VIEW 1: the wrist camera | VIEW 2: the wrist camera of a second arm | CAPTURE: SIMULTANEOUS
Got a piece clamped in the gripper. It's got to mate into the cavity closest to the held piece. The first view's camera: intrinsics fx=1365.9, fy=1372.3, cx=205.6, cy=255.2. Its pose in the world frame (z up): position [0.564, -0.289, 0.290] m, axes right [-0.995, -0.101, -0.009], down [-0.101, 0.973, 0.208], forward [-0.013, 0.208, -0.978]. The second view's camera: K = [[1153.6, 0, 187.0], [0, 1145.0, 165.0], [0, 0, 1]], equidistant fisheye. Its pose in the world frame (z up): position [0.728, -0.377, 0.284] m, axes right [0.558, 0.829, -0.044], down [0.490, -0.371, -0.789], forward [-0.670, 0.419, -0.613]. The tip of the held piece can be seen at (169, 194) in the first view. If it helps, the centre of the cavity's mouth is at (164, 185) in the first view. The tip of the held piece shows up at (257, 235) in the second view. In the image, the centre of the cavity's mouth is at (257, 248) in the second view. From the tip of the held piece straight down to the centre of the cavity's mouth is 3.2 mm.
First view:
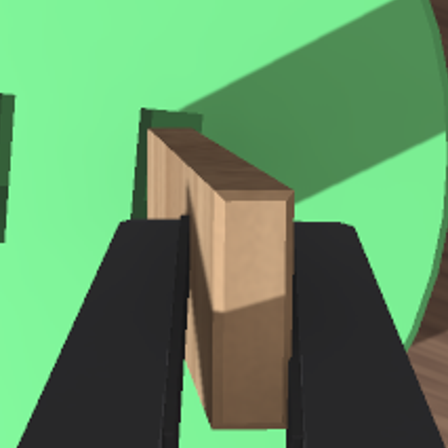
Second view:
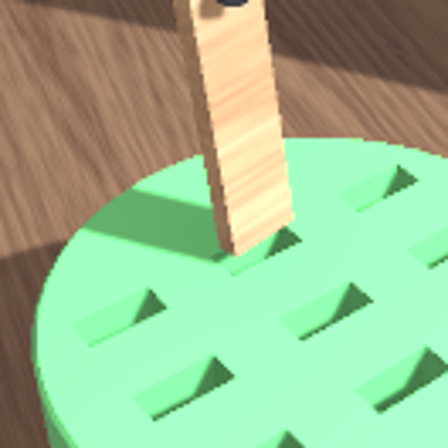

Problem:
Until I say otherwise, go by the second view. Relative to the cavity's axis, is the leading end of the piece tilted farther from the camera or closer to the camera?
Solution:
Closer
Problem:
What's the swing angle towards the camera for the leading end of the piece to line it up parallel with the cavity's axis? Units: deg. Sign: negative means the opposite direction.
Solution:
-2
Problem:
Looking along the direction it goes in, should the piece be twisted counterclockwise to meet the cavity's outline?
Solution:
No.
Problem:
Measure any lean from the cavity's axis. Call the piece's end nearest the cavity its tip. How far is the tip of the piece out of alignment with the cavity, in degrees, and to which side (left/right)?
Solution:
7 degrees, right
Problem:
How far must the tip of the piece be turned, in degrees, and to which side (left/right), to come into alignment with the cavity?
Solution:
7 degrees, left
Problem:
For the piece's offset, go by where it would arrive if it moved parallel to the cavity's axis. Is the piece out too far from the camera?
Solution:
Yes
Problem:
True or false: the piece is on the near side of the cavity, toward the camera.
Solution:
False
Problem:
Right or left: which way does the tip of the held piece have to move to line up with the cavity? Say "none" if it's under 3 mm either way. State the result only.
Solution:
none
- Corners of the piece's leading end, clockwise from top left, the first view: (152, 132), (186, 133), (185, 254), (152, 255)
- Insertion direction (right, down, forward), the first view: [0.01, -0.21, 0.98]
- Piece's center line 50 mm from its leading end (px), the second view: (226, 50)
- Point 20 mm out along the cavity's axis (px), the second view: (256, 182)
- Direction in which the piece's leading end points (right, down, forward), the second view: [0.16, 0.81, 0.57]
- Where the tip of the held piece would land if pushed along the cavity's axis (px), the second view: (257, 245)
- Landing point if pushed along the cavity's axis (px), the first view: (169, 190)
